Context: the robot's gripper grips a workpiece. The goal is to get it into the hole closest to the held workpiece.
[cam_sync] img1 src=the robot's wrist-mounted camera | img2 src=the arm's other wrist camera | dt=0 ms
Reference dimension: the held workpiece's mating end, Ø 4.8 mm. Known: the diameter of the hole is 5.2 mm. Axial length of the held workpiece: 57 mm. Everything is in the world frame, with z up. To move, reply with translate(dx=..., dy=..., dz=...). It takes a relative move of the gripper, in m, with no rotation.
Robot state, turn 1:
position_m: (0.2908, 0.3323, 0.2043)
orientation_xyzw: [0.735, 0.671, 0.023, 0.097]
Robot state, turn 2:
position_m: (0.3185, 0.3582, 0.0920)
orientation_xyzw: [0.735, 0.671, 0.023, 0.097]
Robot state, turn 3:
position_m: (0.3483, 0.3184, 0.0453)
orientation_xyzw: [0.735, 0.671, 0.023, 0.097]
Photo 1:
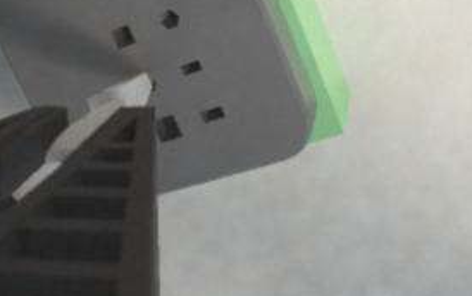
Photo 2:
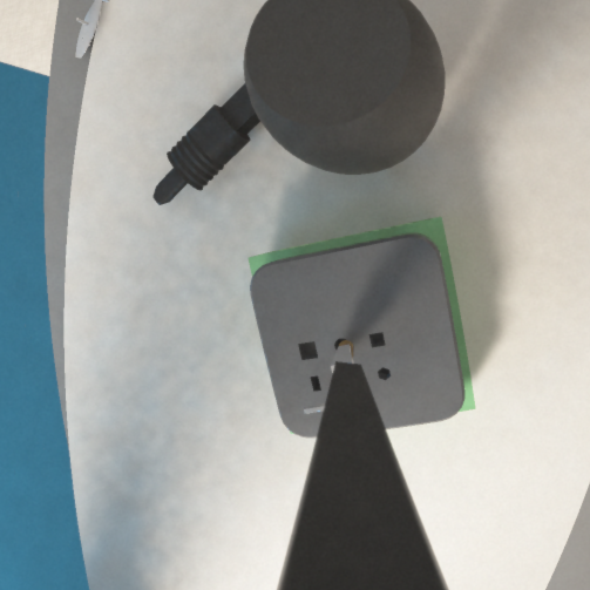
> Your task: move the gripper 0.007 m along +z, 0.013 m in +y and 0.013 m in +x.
translate(dx=0.0130, dy=0.0130, dz=0.0070)
